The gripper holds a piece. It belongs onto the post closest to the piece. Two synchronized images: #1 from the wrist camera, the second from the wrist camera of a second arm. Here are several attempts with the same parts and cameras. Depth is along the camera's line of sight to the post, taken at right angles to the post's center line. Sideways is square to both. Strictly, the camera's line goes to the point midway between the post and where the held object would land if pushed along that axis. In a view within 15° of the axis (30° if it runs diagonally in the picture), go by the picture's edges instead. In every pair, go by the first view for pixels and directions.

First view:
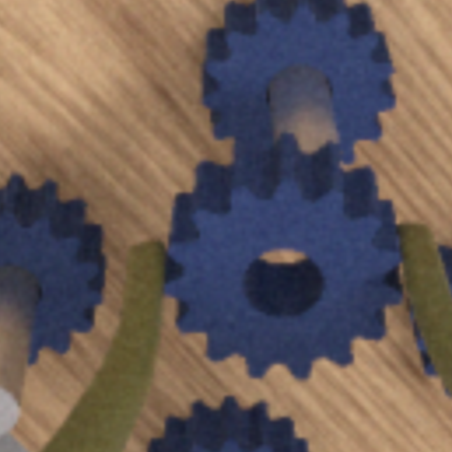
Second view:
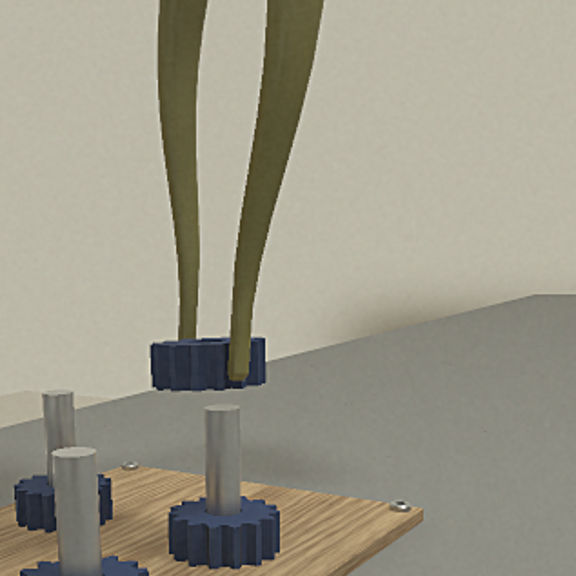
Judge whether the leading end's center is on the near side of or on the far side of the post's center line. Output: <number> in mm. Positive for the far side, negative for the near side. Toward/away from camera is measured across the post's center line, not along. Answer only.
1.5
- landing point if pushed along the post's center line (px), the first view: (280, 207)
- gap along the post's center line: 5.8 mm

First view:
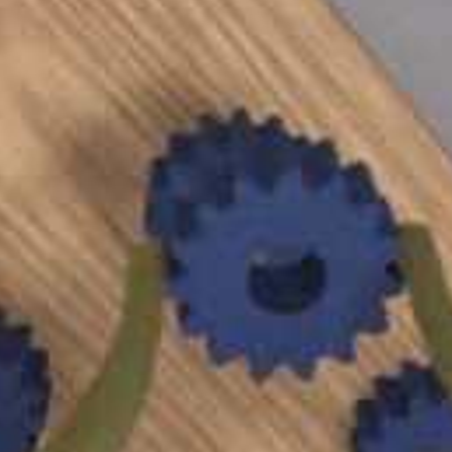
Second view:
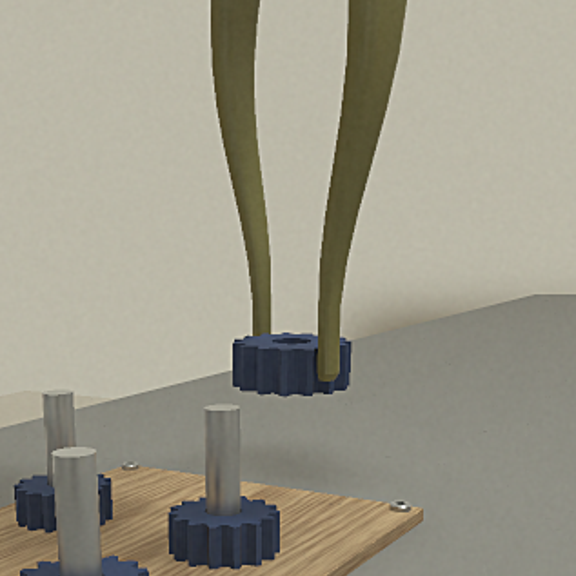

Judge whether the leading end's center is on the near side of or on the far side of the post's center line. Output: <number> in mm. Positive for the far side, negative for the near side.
-17.7
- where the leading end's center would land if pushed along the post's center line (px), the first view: (276, 213)
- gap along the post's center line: 5.5 mm

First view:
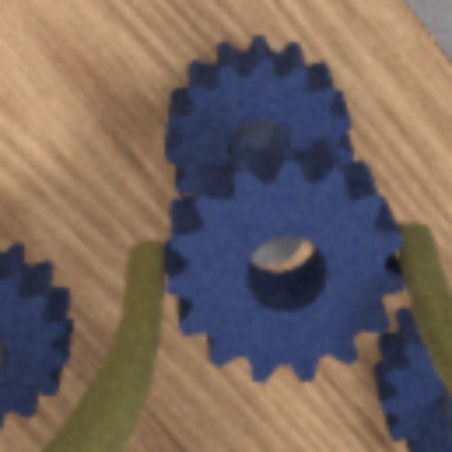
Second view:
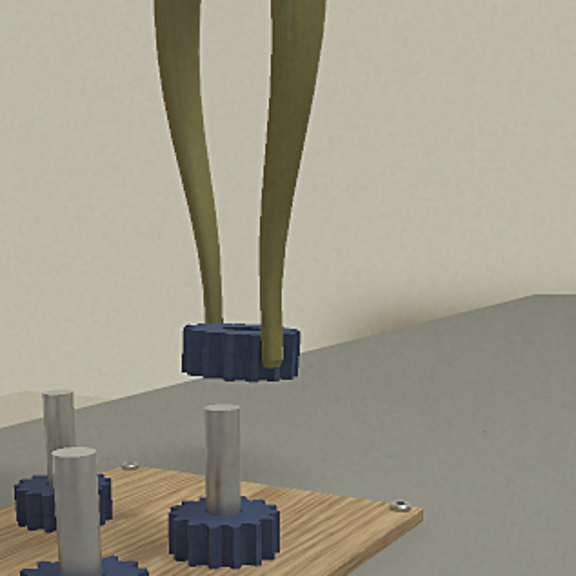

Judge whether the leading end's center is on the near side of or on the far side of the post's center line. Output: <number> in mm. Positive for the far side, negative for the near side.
-4.7
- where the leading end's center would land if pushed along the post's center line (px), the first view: (274, 204)
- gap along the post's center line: 9.1 mm

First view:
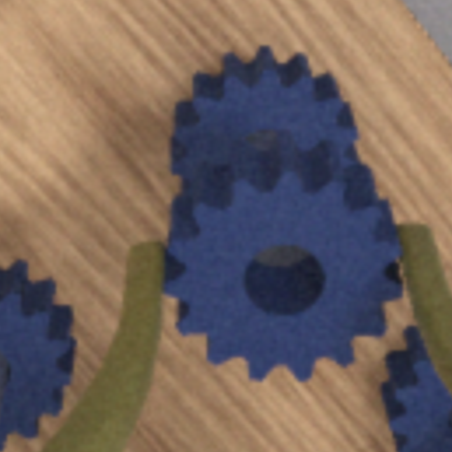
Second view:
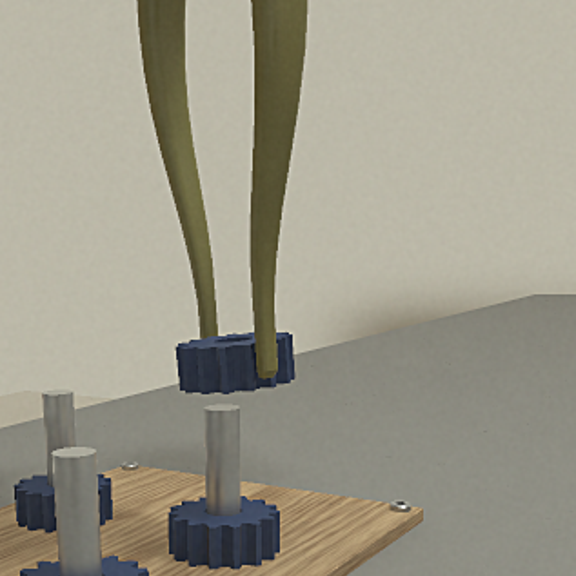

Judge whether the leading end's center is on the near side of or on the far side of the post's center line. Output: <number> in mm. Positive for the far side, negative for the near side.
-4.5
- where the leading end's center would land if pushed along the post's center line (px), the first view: (276, 213)
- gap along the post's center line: 6.2 mm

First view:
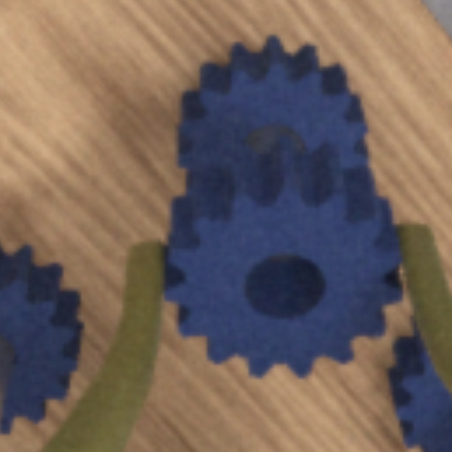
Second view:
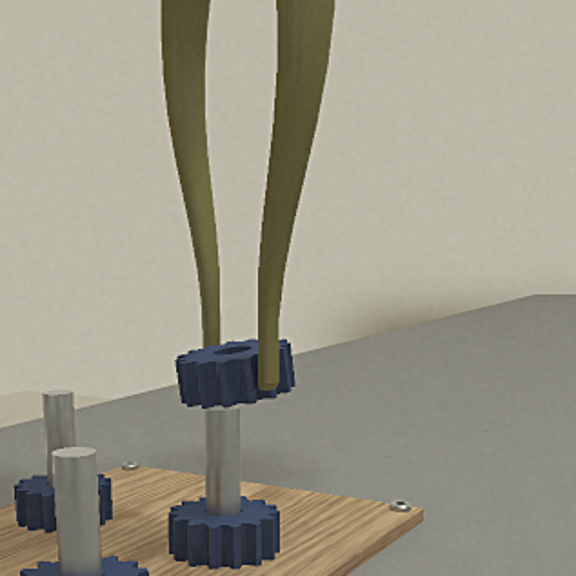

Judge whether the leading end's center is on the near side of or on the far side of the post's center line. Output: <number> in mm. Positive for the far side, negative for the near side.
-4.9
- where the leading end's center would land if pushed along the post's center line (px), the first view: (278, 217)
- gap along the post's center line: 3.5 mm

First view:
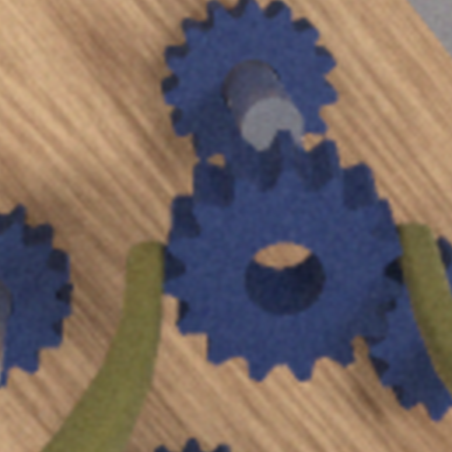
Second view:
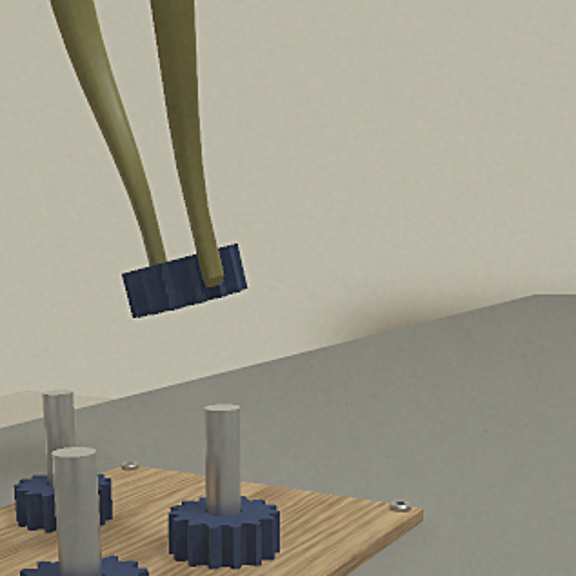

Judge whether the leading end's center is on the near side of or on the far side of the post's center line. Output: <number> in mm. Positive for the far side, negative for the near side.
5.9
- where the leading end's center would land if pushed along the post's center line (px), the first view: (256, 177)
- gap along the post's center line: 28.1 mm
